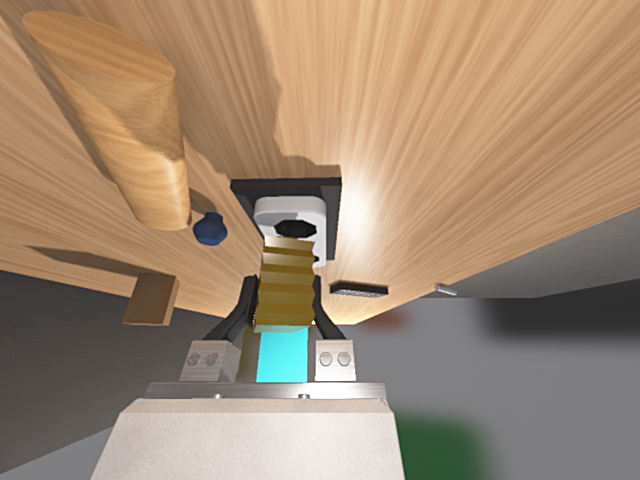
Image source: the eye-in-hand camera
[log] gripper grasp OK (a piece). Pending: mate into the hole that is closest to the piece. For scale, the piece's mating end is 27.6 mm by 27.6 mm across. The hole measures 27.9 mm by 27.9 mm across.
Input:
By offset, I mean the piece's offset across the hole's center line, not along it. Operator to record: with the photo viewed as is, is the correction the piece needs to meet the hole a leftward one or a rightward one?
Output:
Rightward
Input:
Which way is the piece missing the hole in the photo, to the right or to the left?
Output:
It's missing it to the left.
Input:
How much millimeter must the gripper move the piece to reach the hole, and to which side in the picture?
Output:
7.1 mm to the right
